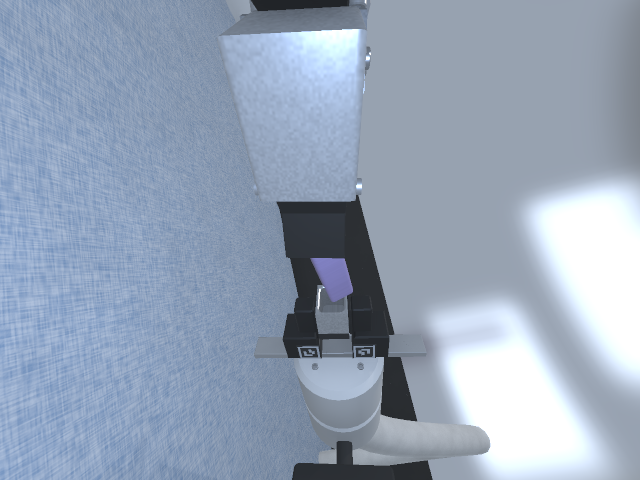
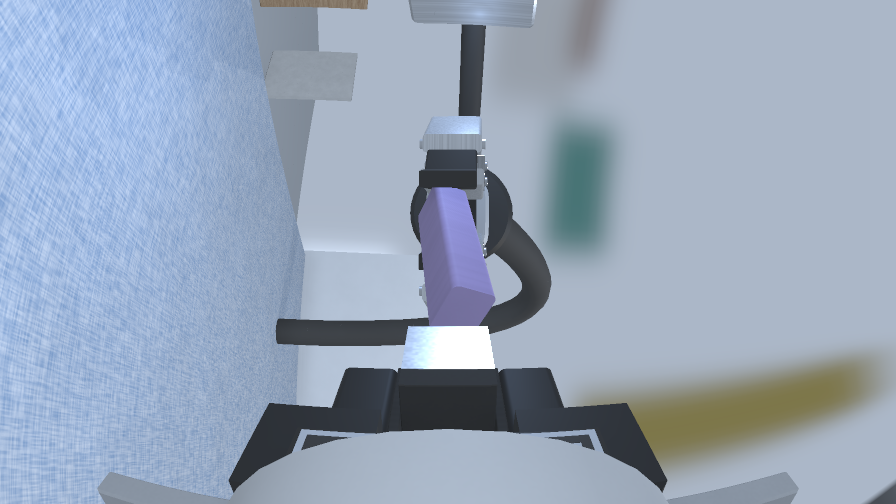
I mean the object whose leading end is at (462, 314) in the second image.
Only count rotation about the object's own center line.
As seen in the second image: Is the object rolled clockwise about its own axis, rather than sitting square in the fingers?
Yes

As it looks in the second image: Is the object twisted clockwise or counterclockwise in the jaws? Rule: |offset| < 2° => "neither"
Clockwise

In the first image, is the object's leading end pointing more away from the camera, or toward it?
Away

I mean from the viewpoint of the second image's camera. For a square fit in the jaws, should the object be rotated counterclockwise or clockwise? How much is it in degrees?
Counterclockwise, 20.7°

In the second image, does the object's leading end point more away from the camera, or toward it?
Toward

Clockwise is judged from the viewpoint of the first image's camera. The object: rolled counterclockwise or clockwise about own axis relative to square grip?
Counterclockwise
